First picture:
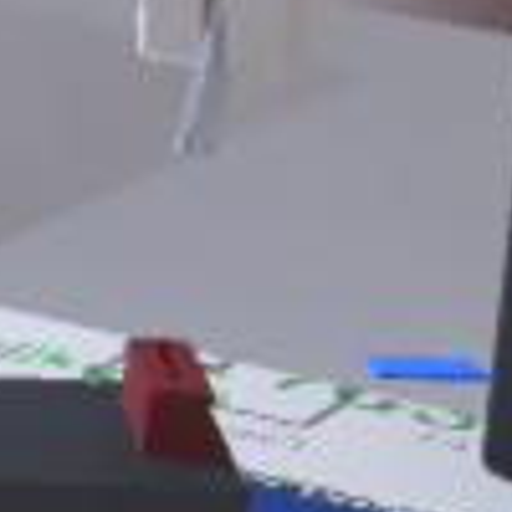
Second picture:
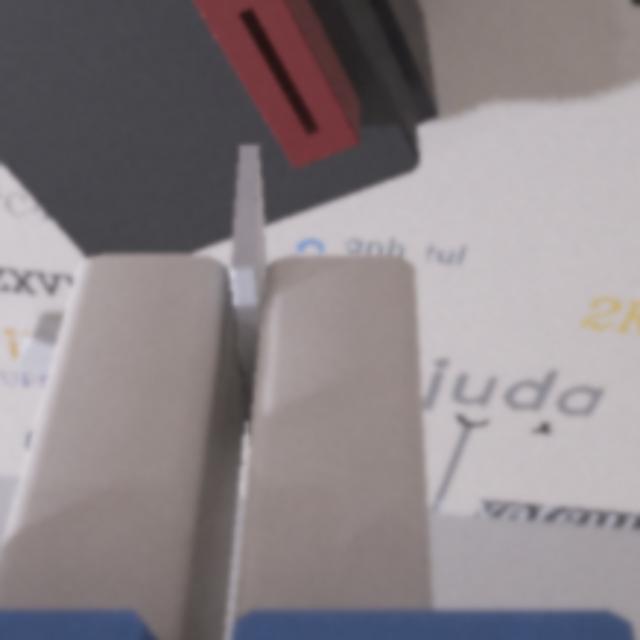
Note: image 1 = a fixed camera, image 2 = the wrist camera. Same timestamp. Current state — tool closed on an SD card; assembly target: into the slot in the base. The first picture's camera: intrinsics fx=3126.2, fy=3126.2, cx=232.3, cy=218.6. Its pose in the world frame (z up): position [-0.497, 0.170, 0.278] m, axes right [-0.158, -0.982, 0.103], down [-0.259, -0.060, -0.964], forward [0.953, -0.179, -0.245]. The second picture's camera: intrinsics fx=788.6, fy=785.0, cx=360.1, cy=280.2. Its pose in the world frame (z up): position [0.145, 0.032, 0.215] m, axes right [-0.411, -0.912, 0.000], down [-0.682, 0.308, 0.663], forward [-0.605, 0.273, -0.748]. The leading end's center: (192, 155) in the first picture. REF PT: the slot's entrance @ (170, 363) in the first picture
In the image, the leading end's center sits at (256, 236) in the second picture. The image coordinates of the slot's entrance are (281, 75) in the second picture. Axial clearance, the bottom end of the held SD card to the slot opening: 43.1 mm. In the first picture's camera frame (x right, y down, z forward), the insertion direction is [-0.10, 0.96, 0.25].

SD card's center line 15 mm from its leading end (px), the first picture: (212, 82)
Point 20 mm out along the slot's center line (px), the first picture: (179, 268)
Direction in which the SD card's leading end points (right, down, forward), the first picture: [-0.26, 0.96, 0.05]
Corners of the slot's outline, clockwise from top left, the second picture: (237, 13), (251, 6), (321, 131), (307, 136)
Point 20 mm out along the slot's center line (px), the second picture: (271, 138)
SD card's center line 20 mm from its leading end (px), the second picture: (255, 317)
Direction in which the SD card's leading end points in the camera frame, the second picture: [-0.11, -0.47, 0.88]
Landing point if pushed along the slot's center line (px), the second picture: (282, 75)
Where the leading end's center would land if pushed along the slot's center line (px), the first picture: (170, 363)
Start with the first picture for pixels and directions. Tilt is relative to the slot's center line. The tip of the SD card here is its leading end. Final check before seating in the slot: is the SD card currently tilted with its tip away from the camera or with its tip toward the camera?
It is tilted with its tip 11° toward the camera.
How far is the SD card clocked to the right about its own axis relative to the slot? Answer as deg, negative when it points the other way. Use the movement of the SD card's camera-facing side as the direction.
-24
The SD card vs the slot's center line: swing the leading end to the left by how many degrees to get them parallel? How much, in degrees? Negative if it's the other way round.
-9
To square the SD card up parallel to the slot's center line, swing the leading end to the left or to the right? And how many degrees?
Right, 9°
